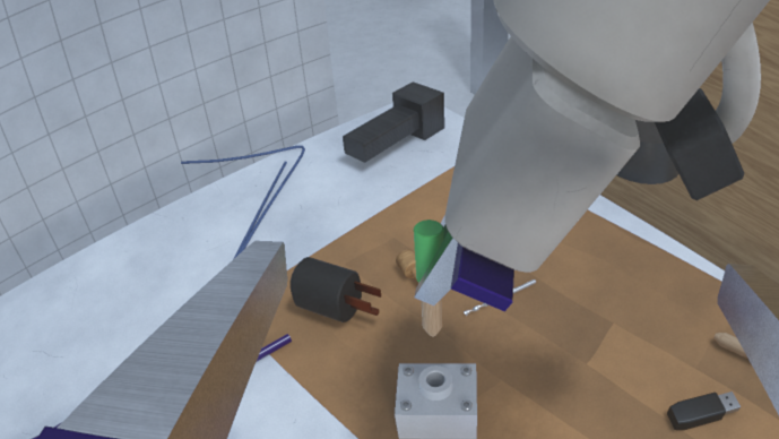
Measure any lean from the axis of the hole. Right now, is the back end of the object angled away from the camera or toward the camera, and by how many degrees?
Away from the camera, 4 degrees

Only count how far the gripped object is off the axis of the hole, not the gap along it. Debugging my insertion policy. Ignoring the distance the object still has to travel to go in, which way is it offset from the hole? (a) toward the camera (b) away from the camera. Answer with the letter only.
a

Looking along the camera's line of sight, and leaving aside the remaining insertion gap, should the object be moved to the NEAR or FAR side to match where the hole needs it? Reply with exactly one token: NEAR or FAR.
FAR

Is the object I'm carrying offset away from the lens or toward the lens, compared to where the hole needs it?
It's offset toward the lens.
